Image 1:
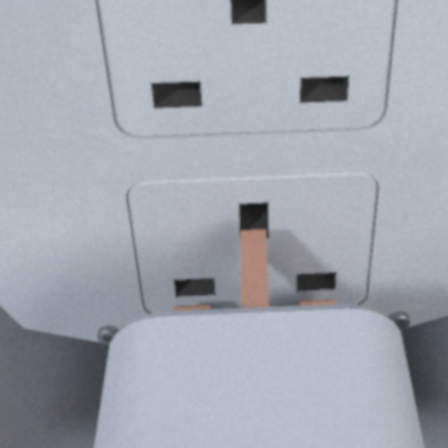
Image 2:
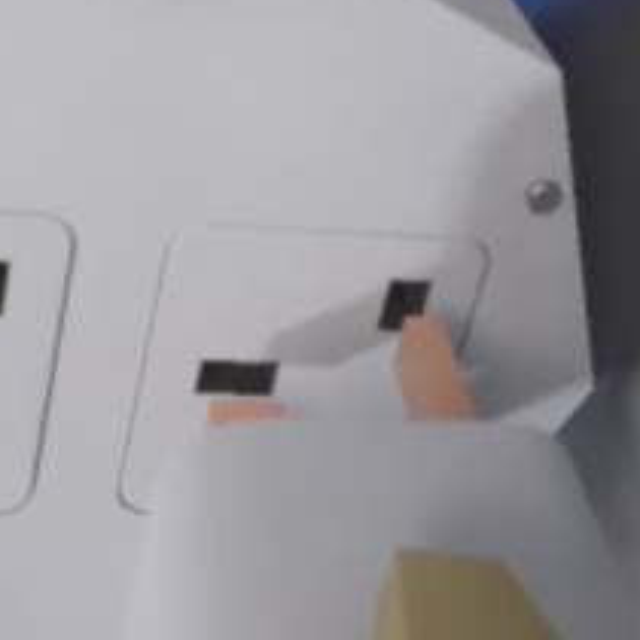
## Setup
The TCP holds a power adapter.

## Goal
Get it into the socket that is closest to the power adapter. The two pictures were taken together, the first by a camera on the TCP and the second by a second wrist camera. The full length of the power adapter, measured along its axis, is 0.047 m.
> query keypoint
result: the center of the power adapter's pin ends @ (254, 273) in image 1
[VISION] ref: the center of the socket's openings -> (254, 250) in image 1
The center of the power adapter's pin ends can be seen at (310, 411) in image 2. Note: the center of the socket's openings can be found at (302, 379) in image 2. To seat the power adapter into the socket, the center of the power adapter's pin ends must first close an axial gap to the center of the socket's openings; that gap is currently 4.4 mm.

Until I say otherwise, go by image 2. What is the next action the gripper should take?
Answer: It's lined up and straight, so guide it straight in.
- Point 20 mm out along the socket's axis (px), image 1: (258, 361)
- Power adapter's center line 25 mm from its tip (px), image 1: (258, 428)
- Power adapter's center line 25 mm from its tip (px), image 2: (351, 629)
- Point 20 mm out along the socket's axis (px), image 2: (331, 534)
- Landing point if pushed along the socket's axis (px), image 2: (304, 381)
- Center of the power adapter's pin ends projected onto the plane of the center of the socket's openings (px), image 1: (253, 251)
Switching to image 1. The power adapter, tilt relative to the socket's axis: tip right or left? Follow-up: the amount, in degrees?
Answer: 0 degrees
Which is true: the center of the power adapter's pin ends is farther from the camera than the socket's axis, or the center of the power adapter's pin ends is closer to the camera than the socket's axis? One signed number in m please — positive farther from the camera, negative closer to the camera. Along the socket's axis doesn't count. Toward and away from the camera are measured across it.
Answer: 0.000
